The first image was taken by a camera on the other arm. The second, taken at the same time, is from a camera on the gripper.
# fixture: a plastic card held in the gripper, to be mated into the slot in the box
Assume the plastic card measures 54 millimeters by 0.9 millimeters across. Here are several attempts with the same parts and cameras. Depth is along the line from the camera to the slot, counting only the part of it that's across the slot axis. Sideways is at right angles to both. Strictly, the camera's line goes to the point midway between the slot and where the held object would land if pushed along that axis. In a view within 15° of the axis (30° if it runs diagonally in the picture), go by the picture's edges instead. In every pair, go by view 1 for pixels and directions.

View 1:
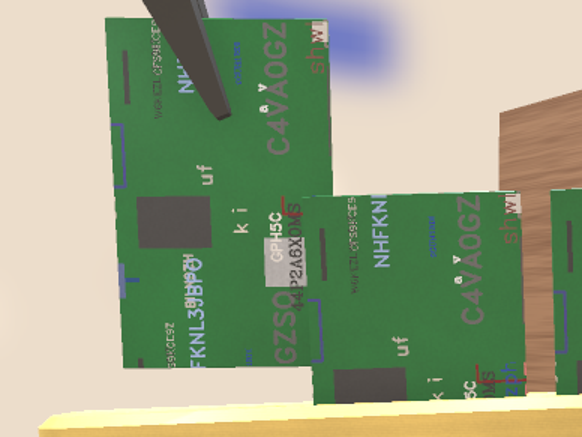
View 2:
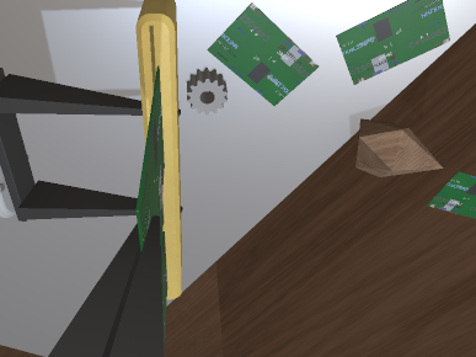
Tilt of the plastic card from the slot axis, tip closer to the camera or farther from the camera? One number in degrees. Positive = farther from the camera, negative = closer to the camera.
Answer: 1.1

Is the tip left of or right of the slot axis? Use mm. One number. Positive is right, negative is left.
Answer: 13.1

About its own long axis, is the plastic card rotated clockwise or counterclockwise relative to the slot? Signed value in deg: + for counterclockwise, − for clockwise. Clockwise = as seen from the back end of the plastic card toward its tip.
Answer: 0.0
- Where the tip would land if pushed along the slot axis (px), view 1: (234, 406)

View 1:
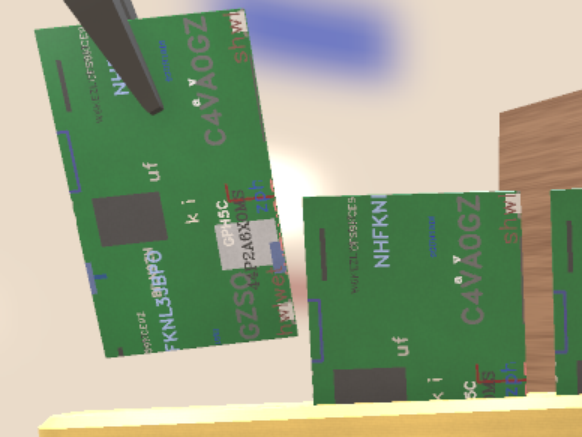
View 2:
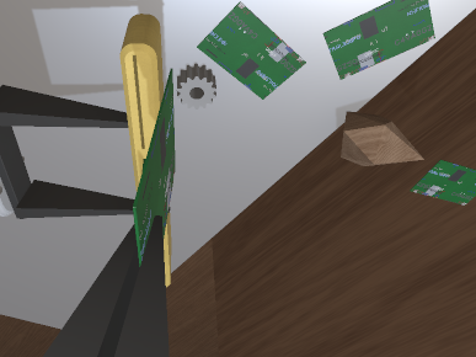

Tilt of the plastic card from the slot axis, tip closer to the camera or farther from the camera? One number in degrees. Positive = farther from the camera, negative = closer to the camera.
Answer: 2.0

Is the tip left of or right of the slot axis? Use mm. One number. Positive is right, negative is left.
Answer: 7.3

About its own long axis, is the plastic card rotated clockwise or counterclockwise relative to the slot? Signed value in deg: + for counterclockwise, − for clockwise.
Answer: 0.0

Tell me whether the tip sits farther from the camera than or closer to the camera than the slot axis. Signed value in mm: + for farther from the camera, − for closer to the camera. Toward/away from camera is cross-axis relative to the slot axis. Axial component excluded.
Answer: 15.6
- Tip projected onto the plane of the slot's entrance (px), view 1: (206, 402)

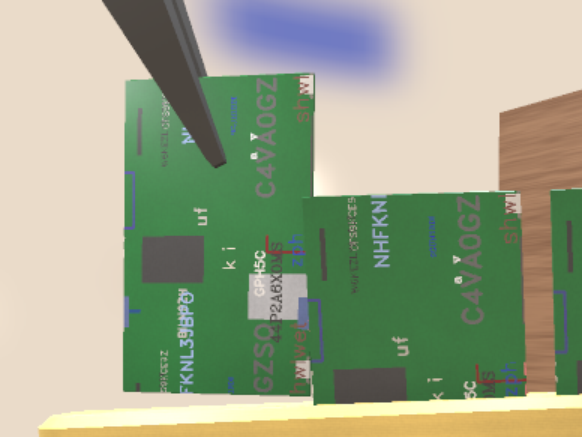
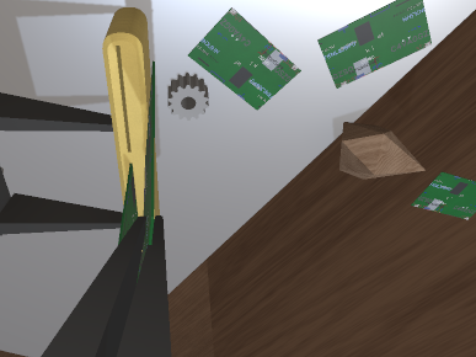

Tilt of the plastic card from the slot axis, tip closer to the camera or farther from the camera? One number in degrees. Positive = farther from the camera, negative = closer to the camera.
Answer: -0.4

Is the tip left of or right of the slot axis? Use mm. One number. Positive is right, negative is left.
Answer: 9.3

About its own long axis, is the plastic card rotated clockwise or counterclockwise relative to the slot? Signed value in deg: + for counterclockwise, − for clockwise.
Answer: -7.3

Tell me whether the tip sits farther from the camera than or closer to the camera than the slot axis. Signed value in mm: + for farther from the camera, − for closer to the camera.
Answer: 7.8
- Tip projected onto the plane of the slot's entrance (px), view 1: (216, 404)

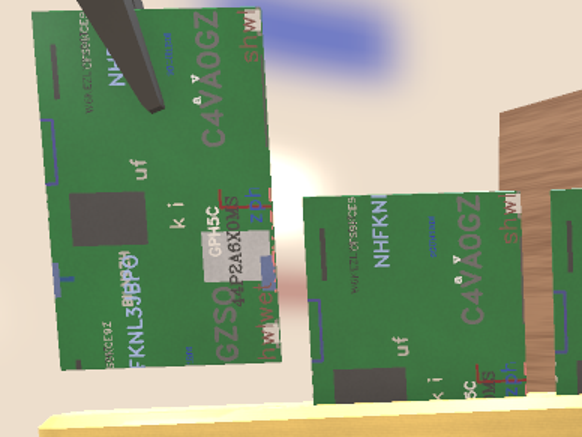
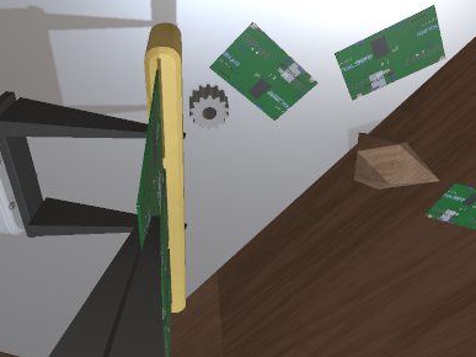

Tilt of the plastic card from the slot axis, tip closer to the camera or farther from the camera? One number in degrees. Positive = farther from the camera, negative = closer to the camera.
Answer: 0.0

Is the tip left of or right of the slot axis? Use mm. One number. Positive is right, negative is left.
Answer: 0.0

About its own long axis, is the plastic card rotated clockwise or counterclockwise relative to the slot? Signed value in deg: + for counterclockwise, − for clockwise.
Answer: 0.0

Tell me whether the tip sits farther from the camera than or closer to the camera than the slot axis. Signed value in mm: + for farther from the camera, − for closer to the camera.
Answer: 0.0
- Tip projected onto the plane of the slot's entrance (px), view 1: (175, 410)

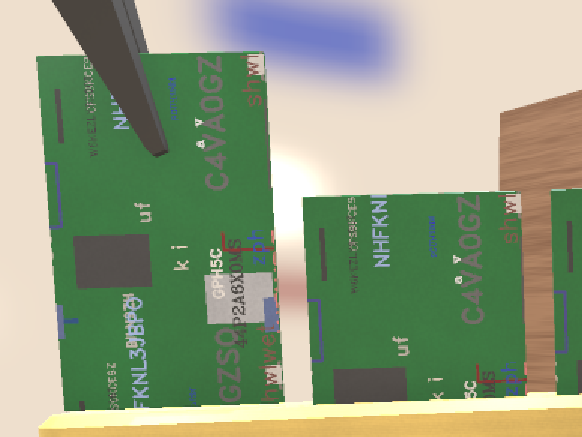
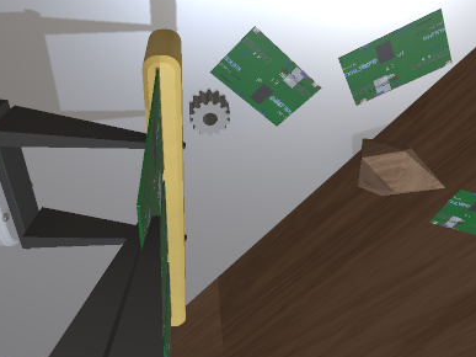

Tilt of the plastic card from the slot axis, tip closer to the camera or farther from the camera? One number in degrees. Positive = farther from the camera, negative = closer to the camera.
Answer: 0.0

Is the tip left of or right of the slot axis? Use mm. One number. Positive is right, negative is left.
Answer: 0.1

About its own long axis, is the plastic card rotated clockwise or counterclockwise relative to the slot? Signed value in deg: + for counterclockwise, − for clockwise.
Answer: 0.0
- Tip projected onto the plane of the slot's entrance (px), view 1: (176, 410)

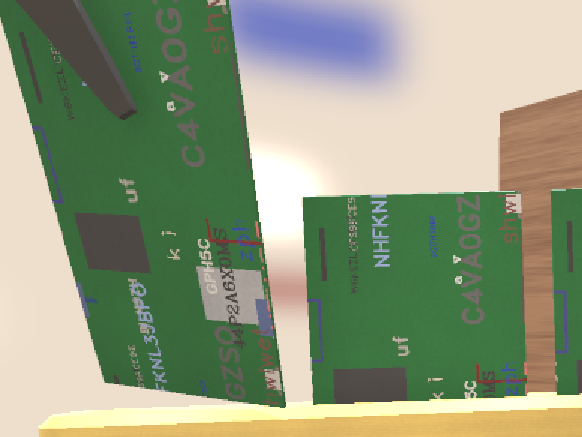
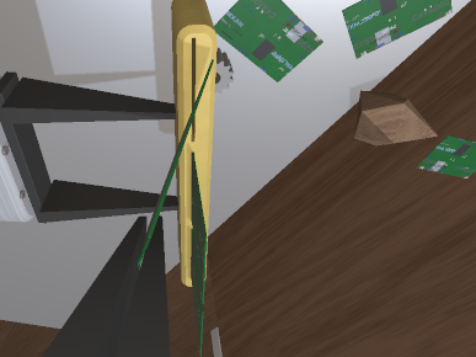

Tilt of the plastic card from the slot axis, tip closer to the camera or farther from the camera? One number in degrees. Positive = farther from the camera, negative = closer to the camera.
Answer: 17.5

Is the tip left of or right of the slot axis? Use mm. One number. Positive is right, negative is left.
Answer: 3.6

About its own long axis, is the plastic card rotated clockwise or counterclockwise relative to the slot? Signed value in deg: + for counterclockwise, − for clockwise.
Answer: -16.5
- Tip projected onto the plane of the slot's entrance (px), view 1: (192, 409)
